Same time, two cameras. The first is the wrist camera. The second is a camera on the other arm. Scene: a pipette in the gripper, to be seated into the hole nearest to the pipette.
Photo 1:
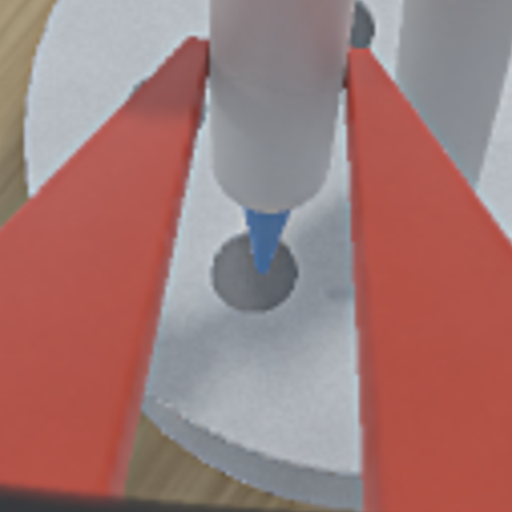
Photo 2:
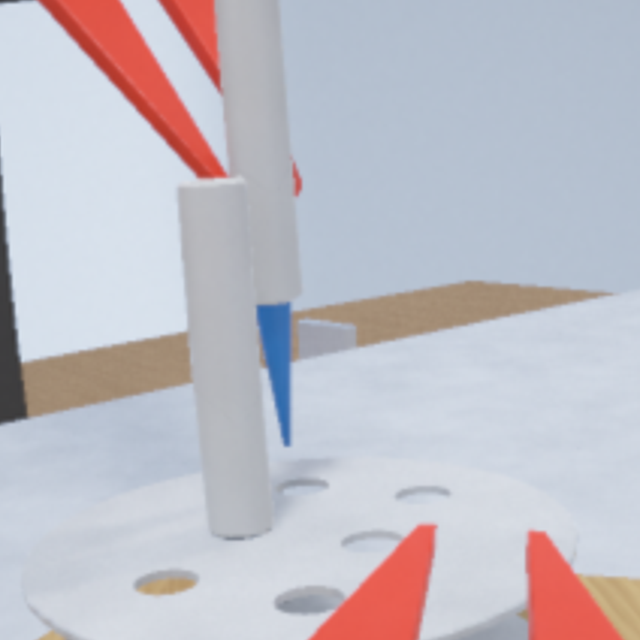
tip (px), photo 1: x=262, y=267
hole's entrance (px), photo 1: x=254, y=271
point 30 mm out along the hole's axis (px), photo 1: x=244, y=202
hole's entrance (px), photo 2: x=302, y=486
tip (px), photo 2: x=287, y=446
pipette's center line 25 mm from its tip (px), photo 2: x=276, y=344
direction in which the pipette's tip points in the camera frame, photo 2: [0.07, 0.96, 0.29]
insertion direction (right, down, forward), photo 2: [0.06, 0.98, 0.21]
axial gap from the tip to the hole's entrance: 10 mm
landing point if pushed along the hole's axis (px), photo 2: x=290, y=486
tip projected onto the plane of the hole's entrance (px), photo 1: x=264, y=288
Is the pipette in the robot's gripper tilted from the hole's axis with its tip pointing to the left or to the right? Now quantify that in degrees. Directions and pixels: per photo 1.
4° left
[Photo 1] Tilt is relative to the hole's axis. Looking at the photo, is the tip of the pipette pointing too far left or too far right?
It's pointing too far left.
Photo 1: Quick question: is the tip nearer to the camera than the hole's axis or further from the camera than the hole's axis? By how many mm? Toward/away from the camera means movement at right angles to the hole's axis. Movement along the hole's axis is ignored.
3 mm nearer
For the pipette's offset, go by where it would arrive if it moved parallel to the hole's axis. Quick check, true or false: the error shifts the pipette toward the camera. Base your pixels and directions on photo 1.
True
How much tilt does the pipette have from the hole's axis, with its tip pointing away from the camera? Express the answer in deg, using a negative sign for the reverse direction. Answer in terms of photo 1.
-3
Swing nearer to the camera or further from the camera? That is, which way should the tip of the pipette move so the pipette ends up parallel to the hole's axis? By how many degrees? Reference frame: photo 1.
3° further
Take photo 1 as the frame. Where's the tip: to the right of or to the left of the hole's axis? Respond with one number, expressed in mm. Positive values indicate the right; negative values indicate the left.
1
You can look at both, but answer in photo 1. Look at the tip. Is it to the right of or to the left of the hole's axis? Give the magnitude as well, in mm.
1 mm right
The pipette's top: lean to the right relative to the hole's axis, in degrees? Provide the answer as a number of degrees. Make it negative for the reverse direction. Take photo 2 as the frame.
-1
